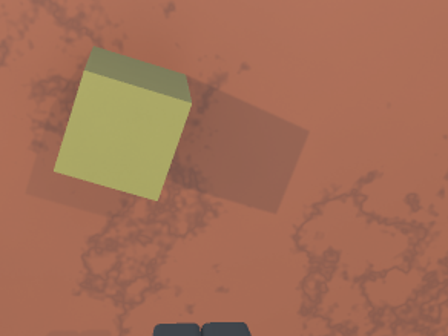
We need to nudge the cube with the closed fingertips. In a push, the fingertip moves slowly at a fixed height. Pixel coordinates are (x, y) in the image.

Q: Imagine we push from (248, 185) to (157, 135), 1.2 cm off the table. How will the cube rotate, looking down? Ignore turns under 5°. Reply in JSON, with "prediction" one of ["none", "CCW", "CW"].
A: {"prediction": "none"}
